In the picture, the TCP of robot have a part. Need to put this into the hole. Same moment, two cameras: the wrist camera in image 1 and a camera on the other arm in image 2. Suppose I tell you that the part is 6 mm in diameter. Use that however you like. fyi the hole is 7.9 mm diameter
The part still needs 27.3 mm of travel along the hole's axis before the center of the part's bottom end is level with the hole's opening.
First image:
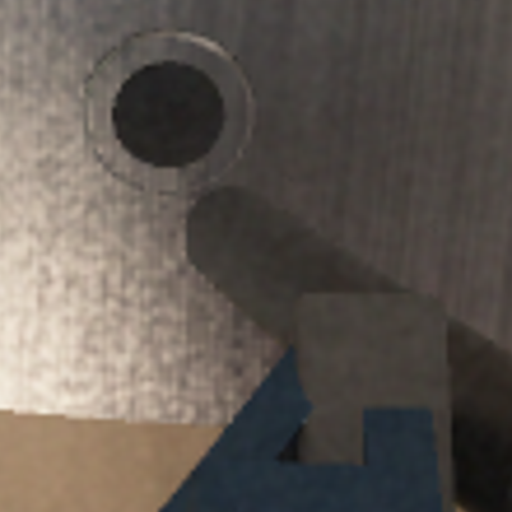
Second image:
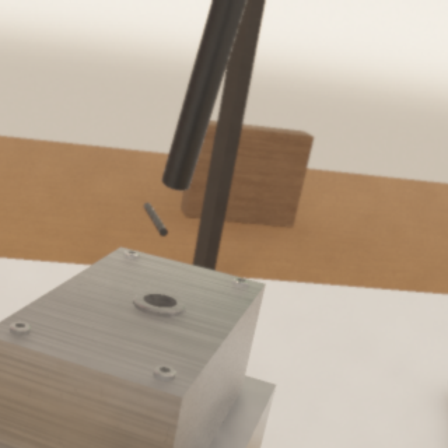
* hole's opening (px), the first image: [168, 115]
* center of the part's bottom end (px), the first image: [232, 234]
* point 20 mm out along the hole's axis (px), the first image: [173, 200]
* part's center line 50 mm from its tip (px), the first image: [466, 413]
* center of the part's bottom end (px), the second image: [175, 184]
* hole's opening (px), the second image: [160, 300]
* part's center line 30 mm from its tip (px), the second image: [219, 32]
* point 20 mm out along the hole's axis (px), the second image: [173, 215]
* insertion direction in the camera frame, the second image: [-0.12, 0.89, 0.44]
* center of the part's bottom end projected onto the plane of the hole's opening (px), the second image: [156, 305]
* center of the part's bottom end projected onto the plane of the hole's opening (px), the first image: [216, 113]
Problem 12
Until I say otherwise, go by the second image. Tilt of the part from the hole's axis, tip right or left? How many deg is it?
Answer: left, 7 degrees
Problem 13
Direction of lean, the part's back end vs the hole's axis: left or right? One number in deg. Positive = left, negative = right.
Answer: -7
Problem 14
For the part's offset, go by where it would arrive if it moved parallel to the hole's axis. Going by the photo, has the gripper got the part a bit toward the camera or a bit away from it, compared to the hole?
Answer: A bit toward the camera, 3 mm.
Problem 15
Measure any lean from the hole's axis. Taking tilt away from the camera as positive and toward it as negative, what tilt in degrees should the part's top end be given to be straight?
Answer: +10°
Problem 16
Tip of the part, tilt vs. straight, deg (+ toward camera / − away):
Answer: -10°
